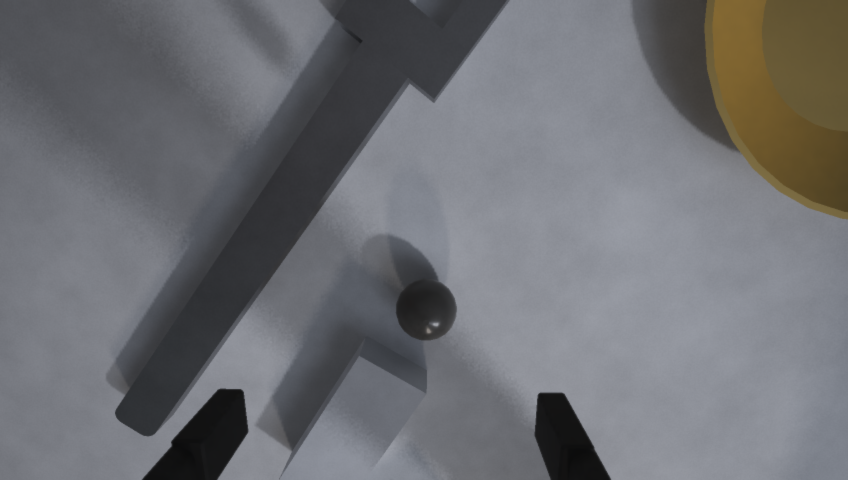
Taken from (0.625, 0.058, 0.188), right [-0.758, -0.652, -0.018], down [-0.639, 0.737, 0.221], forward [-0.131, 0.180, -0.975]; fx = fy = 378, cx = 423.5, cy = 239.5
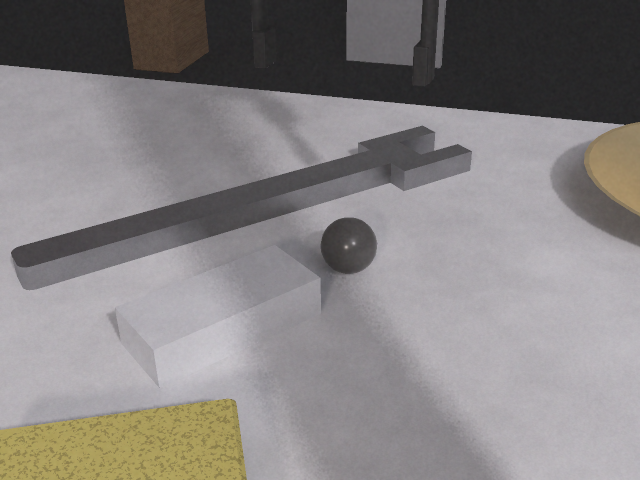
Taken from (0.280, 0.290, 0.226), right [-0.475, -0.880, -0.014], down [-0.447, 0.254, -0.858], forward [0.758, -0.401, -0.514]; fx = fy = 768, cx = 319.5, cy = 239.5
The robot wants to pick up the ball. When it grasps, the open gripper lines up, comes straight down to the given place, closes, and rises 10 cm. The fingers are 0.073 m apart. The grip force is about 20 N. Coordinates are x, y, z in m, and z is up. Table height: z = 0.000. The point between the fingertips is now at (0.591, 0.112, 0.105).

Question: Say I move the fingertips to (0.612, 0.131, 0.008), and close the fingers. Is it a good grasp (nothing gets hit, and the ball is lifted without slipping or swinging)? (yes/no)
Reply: no
